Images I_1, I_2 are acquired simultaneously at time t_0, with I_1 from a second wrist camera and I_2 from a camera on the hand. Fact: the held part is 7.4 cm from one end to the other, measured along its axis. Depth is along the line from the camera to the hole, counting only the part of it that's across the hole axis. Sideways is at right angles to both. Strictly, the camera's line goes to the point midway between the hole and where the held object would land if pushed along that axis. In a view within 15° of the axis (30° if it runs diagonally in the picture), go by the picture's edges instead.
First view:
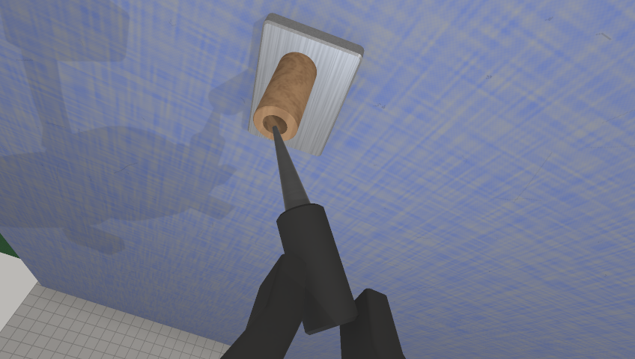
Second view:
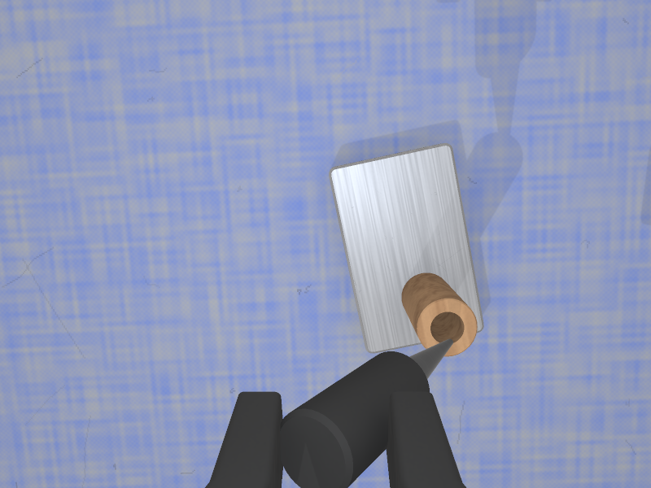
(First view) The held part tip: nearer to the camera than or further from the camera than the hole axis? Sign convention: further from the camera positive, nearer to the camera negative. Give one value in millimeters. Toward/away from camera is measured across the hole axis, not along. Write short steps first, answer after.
The first view: tip at (274, 127), hole at (274, 125)
The second view: tip at (450, 341), hole at (447, 328)
Let g be the gap along the axis, d the offset away from the first view's camera, and s the offset to the right in the first view
s ≈ 0.2 mm
In the first view it looks 0.8 mm out along the axis: 0.72 g + 0.69 d = 0.8
In the second view it looks 3.8 mm out along the axis: 0.36 g - 0.82 d - 0.45 s = 3.8
Solving: g = 4.0 mm, d = -3.0 mm
Final answer: -3.0

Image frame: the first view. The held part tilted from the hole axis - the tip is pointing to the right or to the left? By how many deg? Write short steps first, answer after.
Tip at (274, 127)
50 mm back along its center line: (310, 250)
If it were straight, that would be at (227, 240)
The difference has a component of 82.9 px to the right
At about 3.18 px/mm, that's 82.9 / 3.18 = 26.1 mm
Its back end leans asin(26.1 / 50) = 31° that way, so its tip points to the left
Final answer: Left, 31°

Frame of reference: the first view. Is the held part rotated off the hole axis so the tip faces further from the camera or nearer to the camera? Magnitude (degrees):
Nearer, 3°

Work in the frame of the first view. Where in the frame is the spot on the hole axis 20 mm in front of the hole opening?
(259, 161)

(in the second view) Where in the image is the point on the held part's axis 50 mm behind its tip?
(371, 405)

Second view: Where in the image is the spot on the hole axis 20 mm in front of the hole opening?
(462, 350)

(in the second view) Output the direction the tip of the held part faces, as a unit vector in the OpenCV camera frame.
[0.54, -0.13, 0.83]

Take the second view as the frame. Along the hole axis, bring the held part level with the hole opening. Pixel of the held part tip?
(447, 337)

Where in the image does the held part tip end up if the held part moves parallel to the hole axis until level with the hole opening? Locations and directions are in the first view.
(277, 120)

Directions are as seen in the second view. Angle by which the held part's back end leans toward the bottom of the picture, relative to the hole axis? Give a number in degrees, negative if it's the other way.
0

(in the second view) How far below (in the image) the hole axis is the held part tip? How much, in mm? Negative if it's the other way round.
3.0
